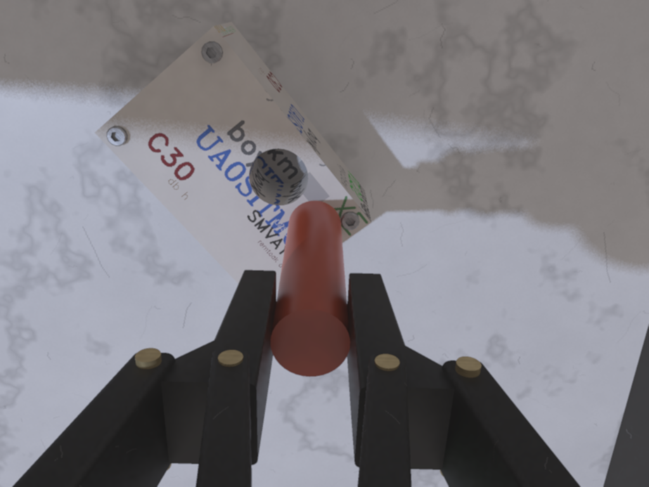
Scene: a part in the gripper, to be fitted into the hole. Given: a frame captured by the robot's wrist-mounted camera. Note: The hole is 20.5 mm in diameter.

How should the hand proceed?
Move the part 14.8 mm to the left and 15.8 mm nearer to the camera. Then guide it straight in.
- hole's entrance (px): (278, 177)
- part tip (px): (314, 225)
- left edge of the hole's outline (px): (249, 173)
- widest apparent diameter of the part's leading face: 52 px
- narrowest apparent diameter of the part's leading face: 48 px
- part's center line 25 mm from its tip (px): (313, 254)
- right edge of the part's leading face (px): (340, 228)
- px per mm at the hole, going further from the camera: 2.8
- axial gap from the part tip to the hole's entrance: 0.2 mm
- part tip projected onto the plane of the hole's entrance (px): (314, 225)
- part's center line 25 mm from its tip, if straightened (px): (313, 254)
